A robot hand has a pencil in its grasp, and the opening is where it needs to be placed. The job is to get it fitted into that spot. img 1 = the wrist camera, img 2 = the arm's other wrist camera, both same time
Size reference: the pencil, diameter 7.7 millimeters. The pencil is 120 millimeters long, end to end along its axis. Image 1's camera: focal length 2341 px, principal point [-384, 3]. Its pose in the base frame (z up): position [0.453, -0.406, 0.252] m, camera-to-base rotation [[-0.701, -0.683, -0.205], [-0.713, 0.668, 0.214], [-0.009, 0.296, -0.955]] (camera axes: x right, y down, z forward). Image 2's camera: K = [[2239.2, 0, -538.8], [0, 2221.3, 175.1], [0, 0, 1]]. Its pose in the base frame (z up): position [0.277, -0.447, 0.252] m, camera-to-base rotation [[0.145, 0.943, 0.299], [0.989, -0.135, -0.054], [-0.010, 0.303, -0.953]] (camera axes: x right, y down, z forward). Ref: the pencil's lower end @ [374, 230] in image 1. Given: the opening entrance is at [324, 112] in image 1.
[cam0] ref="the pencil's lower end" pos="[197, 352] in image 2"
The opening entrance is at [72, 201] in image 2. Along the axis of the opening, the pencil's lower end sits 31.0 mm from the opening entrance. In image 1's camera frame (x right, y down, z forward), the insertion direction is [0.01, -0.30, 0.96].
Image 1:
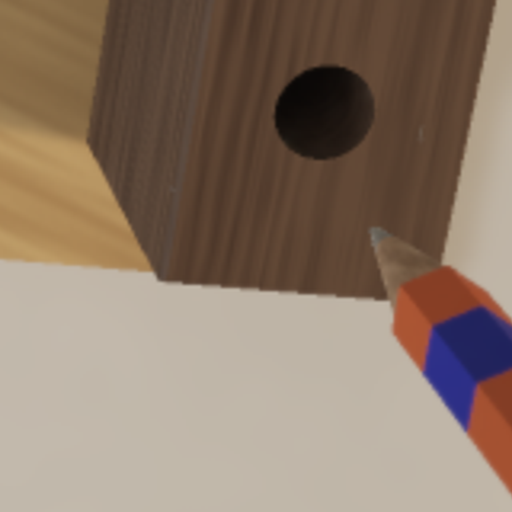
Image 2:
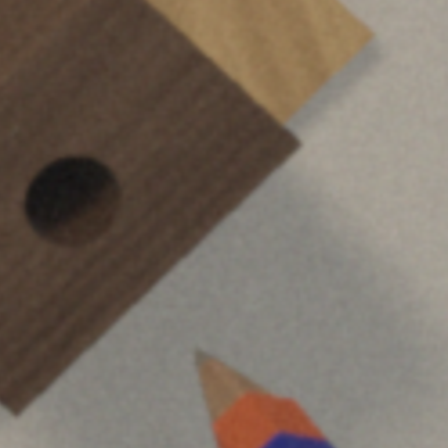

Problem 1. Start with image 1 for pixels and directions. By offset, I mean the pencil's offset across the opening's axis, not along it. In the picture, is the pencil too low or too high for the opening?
It's too high in the picture.

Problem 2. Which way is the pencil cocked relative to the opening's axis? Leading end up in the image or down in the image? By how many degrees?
down, 1°

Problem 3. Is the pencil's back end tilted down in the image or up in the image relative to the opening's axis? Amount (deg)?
up, 1°
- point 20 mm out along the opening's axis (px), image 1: [389, 191]
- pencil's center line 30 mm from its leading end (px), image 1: [503, 391]
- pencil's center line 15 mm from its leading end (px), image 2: [253, 426]
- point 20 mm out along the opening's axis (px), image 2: [128, 270]
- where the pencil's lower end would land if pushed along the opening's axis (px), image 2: [102, 234]
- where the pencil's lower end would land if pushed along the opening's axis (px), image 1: [276, 103]
